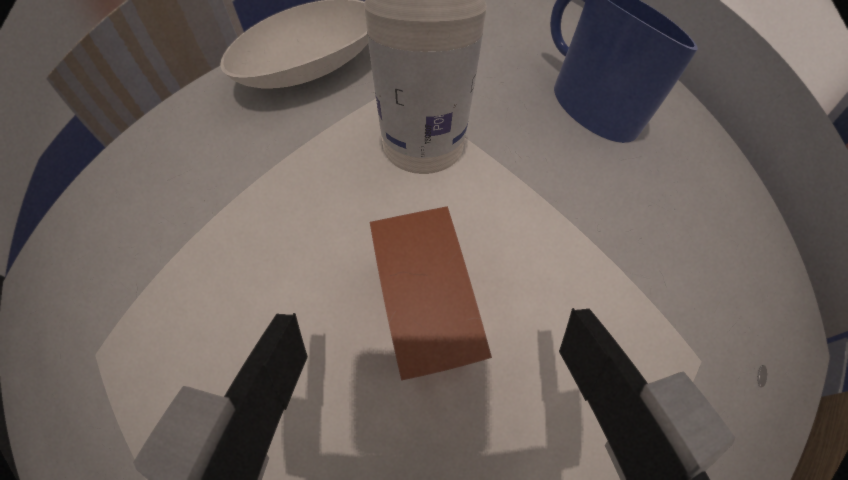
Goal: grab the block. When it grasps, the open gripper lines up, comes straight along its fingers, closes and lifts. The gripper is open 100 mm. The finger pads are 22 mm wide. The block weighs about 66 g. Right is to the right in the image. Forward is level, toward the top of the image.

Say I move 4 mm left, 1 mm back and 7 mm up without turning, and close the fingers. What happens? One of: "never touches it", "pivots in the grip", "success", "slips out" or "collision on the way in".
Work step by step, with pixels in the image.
Open fingertips: (283, 334) and (563, 331)
Their height above the table: 40 mm
Way in: clear.
The fingers overlap it by 10 mm from their tips.
Width at the pads: 31 mm
Once gripped, the pads press on it about 5° from head-on.
Weight: about 66 g
Center of mass: (425, 299)
The pads can hold that.
Answer: success

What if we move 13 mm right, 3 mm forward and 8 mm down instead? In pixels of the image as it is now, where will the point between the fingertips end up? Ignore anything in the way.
(469, 333)

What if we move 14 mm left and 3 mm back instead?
(397, 348)
